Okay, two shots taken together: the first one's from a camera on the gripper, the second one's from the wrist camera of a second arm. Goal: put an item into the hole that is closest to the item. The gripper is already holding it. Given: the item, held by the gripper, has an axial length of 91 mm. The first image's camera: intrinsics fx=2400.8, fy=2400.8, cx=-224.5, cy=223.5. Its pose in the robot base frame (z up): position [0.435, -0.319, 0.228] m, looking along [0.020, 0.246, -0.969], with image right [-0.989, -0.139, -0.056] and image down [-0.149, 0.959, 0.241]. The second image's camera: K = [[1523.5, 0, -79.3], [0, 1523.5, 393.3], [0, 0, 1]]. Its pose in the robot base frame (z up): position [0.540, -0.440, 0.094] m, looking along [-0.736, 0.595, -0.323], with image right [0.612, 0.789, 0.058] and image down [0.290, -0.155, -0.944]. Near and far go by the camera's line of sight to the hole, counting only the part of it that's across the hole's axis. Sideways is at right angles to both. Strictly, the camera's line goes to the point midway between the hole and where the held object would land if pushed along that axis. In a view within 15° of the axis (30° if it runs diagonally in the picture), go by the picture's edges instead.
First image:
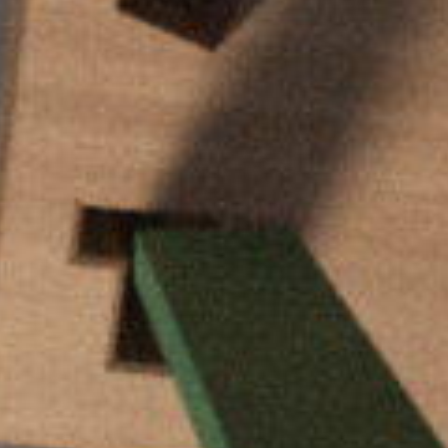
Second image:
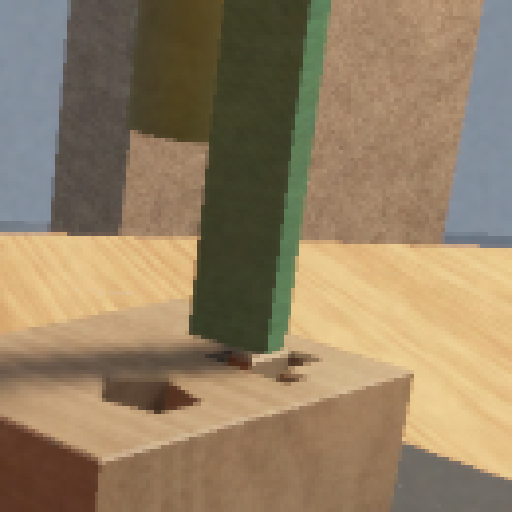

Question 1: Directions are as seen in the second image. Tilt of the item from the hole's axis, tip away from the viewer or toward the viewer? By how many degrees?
0°
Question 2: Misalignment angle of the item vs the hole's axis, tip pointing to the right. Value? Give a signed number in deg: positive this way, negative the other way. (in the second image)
+1
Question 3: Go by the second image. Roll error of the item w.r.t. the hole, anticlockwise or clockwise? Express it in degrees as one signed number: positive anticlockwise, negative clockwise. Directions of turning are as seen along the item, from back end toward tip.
+6
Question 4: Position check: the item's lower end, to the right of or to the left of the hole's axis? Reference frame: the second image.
left
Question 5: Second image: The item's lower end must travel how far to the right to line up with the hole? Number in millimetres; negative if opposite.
+3.9
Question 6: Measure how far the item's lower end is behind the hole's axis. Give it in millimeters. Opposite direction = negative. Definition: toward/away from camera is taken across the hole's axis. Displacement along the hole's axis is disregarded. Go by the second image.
+2.9
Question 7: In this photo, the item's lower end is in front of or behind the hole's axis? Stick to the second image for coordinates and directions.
behind
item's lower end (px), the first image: [213, 306]
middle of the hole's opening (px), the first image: [152, 290]
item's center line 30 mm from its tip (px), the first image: [269, 420]
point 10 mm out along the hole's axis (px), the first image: [164, 323]
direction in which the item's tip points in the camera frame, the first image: [0.04, -0.24, 0.97]
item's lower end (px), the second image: [251, 336]
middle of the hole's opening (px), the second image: [275, 361]
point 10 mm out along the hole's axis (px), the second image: [284, 295]
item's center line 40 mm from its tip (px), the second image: [284, 60]
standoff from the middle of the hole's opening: 2.5 mm
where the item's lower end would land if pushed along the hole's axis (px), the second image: [248, 352]
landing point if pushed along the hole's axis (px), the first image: [209, 298]
